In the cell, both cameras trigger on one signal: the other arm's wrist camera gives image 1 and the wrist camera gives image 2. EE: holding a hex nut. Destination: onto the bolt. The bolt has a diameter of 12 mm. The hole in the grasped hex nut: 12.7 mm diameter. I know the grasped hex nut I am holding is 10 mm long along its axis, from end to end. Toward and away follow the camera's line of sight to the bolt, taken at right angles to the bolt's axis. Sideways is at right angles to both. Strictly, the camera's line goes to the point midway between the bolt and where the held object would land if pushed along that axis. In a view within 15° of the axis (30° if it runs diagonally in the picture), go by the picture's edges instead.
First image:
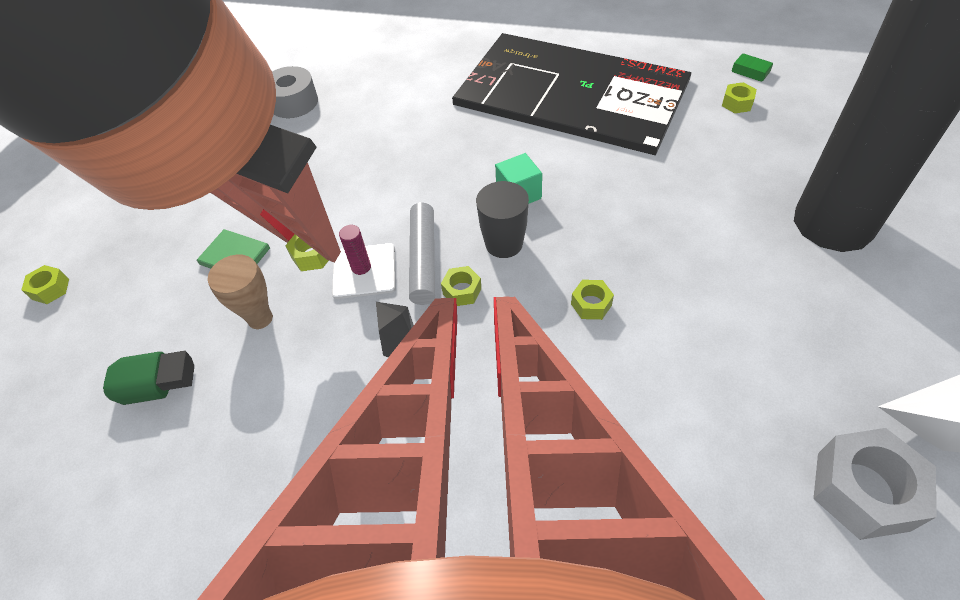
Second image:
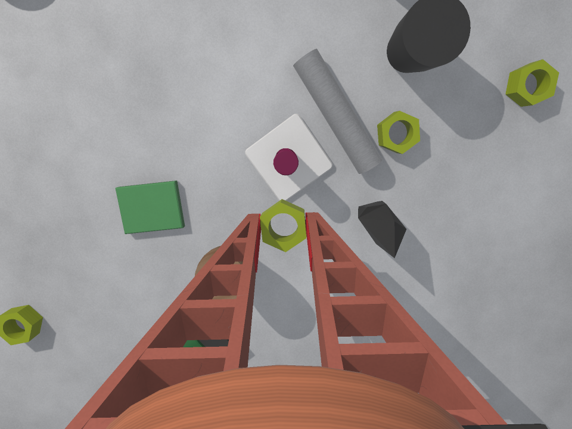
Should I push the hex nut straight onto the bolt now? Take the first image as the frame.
No. Swing the hex nut's back end 3° closer to the camera, pivoting on its leading end. Move the hex nut 21.8 mm right and 15.4 mm farther from the camera. Then push it straight on.

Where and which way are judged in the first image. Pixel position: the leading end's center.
[313, 256]

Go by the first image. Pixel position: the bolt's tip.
[349, 232]

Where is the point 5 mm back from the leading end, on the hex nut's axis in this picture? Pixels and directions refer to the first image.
[310, 249]

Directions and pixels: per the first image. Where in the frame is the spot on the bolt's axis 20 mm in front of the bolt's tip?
[340, 205]

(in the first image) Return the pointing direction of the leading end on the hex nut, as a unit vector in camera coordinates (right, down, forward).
[0.10, 0.62, 0.78]

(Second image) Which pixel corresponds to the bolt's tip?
[286, 162]

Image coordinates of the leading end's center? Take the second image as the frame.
[284, 222]

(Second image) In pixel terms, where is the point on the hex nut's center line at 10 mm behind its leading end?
[283, 227]

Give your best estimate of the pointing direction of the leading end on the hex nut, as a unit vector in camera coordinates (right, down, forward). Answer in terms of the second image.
[0.05, -0.19, 0.98]

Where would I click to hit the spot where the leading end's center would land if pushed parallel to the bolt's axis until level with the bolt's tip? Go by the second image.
[284, 218]

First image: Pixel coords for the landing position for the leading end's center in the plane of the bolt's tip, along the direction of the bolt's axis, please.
[317, 265]
